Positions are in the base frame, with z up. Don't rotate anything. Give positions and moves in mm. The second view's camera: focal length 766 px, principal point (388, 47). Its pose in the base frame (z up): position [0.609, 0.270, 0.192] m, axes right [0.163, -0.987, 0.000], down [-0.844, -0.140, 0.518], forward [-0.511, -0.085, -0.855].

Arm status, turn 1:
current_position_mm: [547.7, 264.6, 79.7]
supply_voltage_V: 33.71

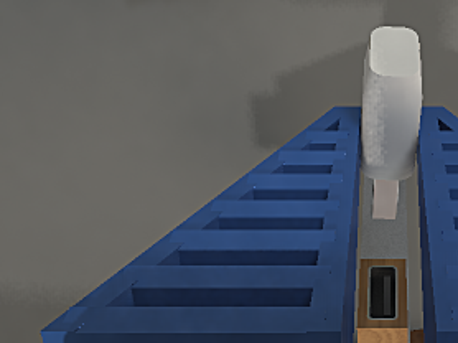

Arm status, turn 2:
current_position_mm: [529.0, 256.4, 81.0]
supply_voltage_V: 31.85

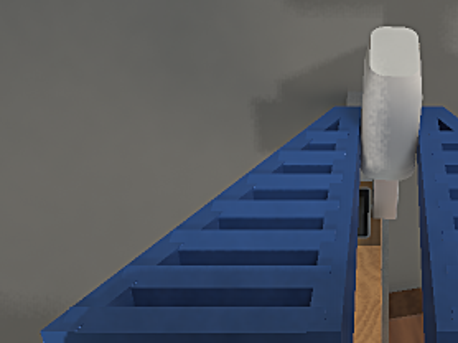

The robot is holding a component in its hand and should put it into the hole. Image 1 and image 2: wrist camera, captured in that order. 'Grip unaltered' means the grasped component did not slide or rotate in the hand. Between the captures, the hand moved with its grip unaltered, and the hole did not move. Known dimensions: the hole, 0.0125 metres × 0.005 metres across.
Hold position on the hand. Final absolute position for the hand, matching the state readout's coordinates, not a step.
[529.0, 256.4, 81.0]
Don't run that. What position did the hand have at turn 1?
[547.7, 264.6, 79.7]
